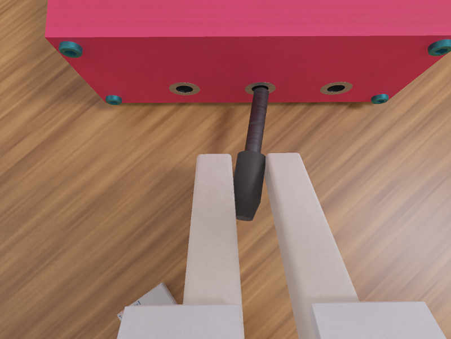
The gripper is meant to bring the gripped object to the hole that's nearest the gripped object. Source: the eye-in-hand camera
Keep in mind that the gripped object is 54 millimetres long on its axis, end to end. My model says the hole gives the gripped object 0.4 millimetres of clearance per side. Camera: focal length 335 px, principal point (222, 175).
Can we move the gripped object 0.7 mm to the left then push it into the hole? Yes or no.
No. Swing the gripped object's rear end 8.3° to the right and 11.2° away from the viewer, pivoting on its tip. Then make that move, and slide it straight in.
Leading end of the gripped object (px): (261, 90)
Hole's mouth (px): (260, 88)
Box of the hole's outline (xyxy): [251, 85, 268, 92]
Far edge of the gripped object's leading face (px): (261, 93)
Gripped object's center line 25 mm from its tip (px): (253, 145)
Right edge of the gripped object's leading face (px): (267, 90)
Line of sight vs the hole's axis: 66.5°
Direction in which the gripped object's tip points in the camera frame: [0.17, -0.93, 0.33]
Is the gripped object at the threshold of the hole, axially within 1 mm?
Yes
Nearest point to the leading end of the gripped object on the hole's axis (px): (260, 90)
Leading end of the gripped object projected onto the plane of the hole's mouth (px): (261, 88)
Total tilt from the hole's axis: 13.9°
